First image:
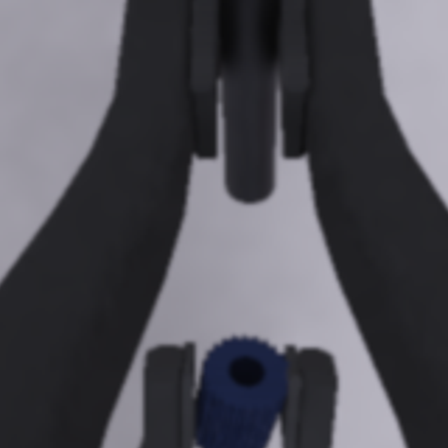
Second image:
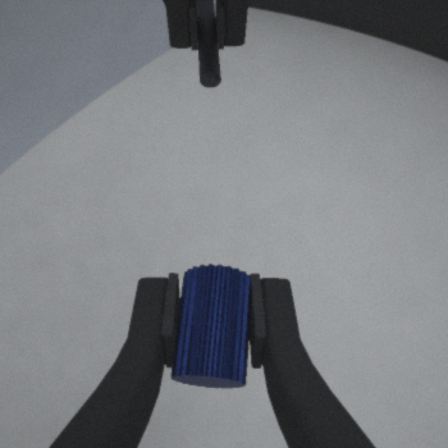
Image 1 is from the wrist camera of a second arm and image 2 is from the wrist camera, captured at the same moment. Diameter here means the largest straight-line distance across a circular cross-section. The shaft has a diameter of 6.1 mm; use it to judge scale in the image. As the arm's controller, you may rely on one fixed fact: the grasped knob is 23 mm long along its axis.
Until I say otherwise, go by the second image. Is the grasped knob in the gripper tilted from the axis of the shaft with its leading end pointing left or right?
right
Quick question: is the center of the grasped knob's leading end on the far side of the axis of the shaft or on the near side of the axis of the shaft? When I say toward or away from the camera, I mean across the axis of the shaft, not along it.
far side
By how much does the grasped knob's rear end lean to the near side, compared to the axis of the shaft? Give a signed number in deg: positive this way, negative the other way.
4
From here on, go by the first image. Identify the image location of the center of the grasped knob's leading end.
(246, 371)
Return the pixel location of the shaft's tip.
(250, 189)
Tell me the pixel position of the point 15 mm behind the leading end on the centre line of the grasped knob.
(235, 411)
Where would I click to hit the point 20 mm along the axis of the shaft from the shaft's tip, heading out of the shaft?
(251, 279)
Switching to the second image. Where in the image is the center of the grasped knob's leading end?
(218, 278)
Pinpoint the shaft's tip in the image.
(210, 82)
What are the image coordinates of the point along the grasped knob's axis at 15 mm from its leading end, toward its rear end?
(211, 344)
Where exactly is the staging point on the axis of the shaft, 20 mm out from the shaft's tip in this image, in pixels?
(214, 137)
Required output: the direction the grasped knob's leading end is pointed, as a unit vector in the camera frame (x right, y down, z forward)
[0.09, -0.91, 0.40]
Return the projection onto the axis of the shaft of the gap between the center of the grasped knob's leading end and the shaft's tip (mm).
56.0 mm
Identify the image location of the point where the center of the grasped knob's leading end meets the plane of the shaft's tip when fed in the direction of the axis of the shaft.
(207, 93)
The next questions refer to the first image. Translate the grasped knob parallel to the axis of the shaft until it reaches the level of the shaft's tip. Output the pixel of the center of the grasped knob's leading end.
(242, 162)
